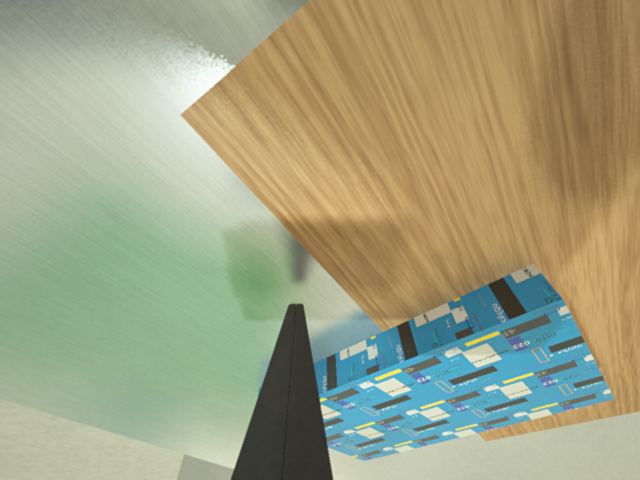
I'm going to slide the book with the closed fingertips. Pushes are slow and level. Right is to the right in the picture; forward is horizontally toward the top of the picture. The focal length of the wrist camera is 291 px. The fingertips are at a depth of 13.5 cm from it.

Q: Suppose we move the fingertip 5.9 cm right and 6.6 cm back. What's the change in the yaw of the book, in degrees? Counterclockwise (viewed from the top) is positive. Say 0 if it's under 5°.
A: 0

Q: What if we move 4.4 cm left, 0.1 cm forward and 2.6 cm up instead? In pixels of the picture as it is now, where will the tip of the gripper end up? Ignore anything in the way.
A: (181, 363)
